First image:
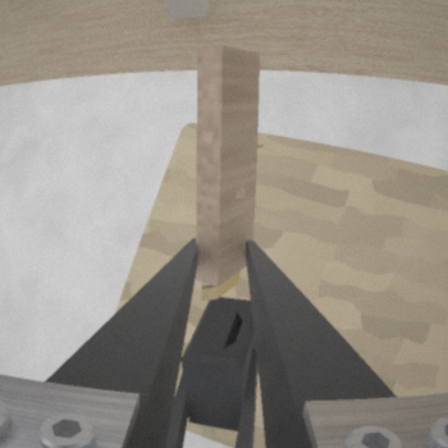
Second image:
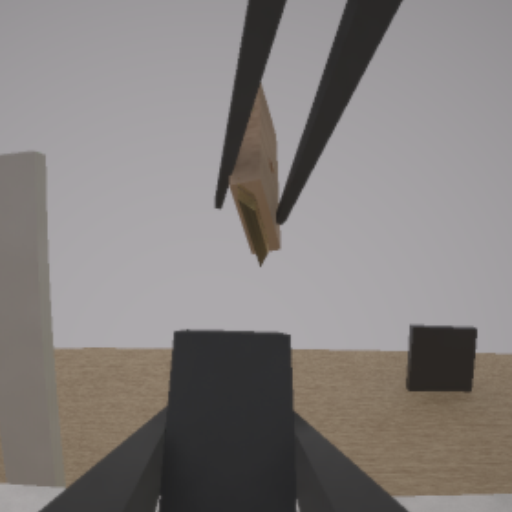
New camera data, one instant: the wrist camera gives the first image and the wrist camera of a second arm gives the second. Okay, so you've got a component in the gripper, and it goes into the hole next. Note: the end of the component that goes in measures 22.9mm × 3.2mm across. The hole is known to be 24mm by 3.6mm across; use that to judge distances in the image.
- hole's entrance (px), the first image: (235, 329)
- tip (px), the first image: (224, 289)
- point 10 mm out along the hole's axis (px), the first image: (234, 310)
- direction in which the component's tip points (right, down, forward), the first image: [-0.01, 0.94, 0.33]
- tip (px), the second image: (255, 233)
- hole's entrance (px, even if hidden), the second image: (251, 374)
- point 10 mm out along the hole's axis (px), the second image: (251, 340)
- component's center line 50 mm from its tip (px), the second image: (257, 144)
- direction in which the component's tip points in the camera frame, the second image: [-0.07, 0.77, -0.63]
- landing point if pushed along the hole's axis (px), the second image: (256, 333)
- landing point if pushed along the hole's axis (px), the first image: (226, 356)

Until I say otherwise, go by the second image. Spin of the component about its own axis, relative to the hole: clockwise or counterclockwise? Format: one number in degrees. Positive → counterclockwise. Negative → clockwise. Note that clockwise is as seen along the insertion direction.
-17

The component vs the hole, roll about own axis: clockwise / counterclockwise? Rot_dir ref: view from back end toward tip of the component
clockwise

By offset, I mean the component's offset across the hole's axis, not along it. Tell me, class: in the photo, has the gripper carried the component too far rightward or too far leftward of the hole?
It has carried it too far rightward.

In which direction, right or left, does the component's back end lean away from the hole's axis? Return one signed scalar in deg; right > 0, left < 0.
1

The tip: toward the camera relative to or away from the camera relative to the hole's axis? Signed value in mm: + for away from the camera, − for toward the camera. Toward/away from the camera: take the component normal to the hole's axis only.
-16

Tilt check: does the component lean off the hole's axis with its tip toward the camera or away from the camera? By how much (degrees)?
toward, 8°

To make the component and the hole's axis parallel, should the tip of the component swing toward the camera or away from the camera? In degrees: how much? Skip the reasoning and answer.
away, 8°

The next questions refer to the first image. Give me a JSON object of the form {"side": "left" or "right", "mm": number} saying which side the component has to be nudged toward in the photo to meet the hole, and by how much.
{"side": "right", "mm": 3}
